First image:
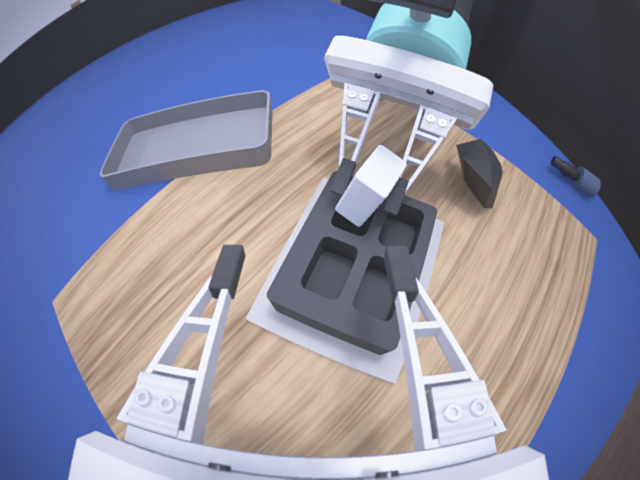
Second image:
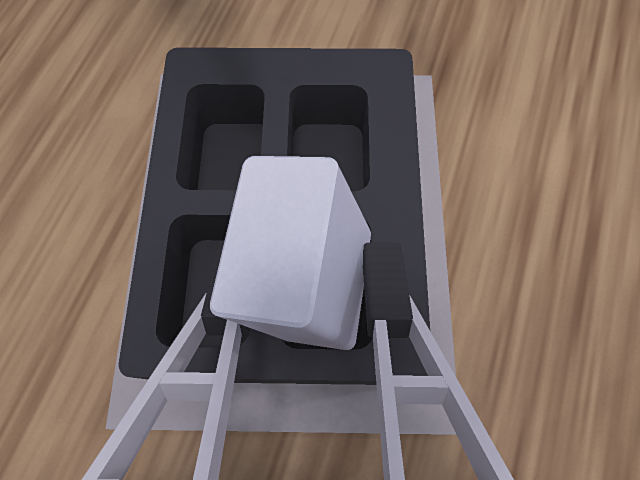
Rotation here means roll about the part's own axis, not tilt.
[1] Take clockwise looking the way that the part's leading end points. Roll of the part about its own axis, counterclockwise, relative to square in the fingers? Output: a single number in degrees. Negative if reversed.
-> -9.0
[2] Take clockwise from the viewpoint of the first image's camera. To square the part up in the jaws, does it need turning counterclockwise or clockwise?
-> counterclockwise
